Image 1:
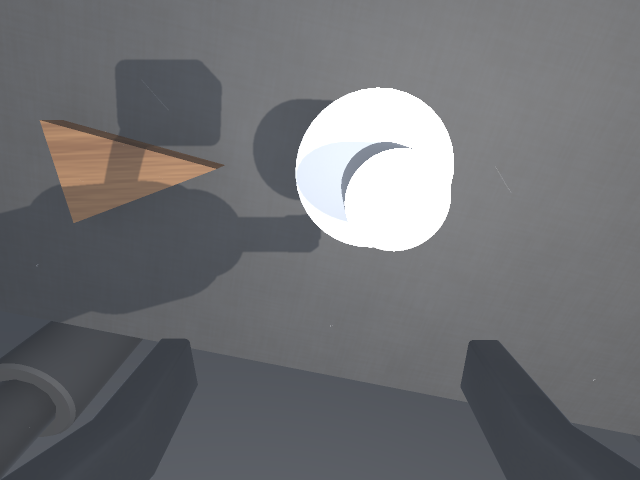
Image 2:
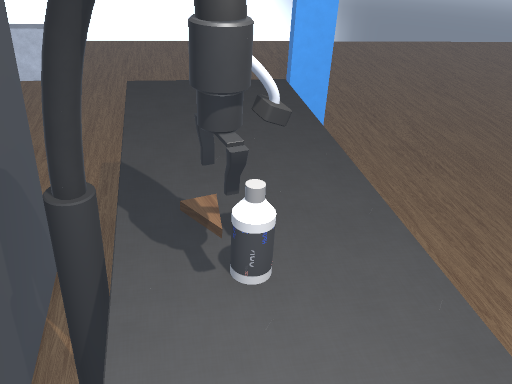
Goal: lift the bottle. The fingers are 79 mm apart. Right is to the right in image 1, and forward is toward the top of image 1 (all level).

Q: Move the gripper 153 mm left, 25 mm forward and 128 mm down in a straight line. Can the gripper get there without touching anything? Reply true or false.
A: true
